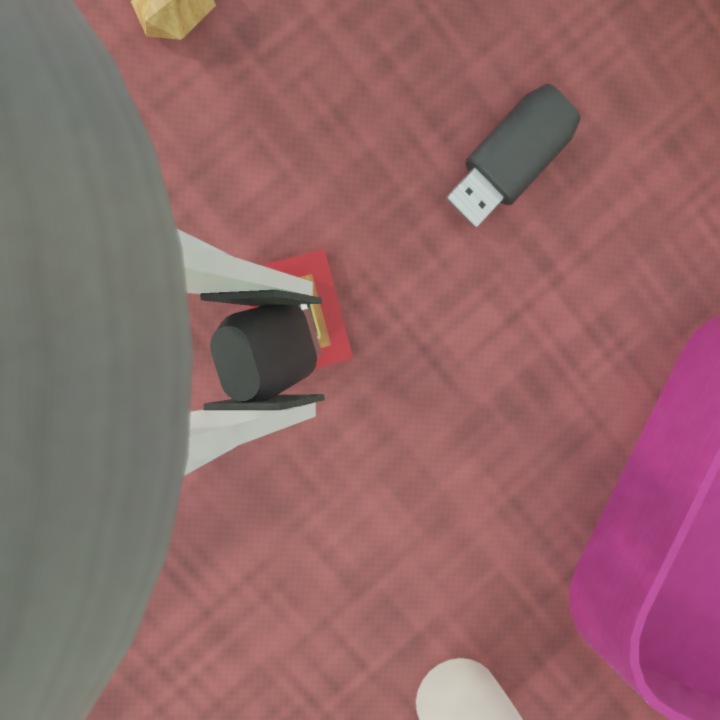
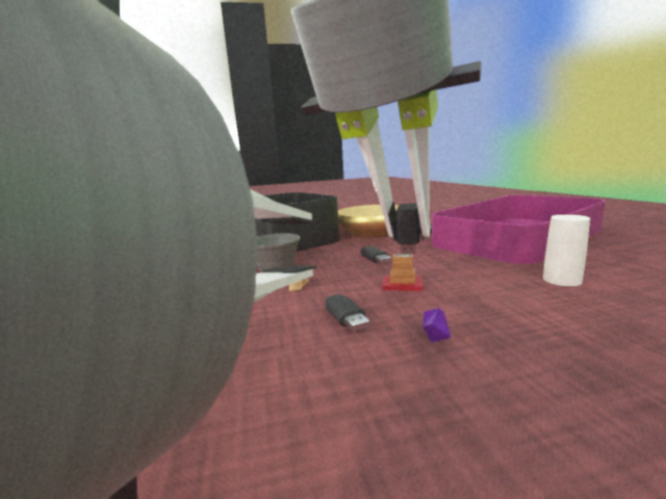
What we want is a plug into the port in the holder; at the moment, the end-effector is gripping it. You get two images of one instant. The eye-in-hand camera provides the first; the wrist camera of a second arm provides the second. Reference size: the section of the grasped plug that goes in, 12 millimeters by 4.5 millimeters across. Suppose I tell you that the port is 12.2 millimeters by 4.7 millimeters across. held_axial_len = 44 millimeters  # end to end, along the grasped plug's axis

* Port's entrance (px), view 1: (303, 316)
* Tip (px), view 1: (307, 333)
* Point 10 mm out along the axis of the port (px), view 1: (306, 316)
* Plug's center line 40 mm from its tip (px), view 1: (243, 360)
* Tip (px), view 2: (407, 252)
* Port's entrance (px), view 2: (402, 255)
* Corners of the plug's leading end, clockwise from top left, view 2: (400, 250), (415, 250), (415, 254), (400, 254)
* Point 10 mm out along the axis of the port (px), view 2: (402, 243)
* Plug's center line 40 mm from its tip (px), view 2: (408, 211)
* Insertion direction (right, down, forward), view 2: [0.06, 0.96, 0.26]
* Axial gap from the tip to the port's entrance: 2.6 mm
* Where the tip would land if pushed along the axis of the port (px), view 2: (407, 255)
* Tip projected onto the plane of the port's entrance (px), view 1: (306, 332)
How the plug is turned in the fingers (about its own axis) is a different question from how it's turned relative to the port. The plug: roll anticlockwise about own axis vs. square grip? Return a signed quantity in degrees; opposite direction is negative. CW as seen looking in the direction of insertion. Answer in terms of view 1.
13
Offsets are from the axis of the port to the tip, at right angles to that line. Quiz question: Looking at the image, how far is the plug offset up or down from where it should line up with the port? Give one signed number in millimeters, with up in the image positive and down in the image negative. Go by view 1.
-4.3 mm
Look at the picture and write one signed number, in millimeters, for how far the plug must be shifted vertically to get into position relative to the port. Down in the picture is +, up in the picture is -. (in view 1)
-4.3 mm
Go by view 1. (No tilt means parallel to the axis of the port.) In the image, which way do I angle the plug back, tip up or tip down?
Tip down
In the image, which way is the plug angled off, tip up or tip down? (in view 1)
Tip up
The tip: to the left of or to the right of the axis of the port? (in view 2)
Right
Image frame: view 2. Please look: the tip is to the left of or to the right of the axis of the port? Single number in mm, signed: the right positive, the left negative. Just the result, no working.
4.4
